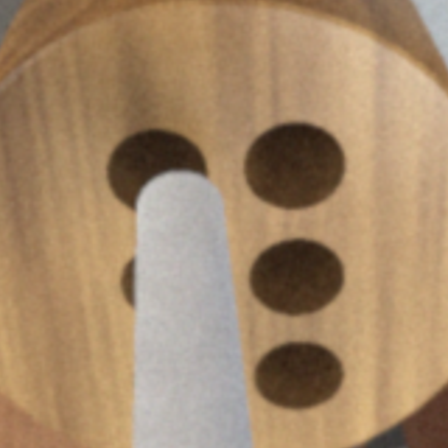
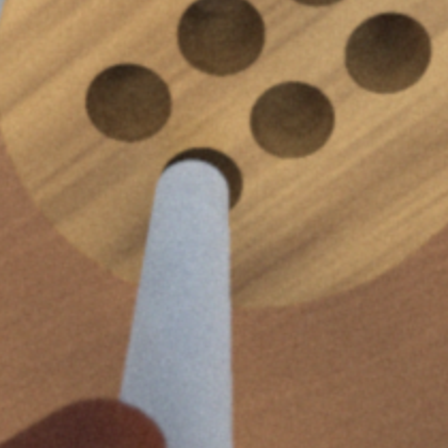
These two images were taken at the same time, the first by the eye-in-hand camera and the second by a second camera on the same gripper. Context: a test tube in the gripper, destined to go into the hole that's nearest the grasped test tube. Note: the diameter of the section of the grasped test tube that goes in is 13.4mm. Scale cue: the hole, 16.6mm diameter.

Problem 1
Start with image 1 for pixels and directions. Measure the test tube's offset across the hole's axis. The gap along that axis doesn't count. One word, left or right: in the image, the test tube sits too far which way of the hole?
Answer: right

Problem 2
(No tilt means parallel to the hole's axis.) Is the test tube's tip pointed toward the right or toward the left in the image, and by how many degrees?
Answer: Toward the left, 3°
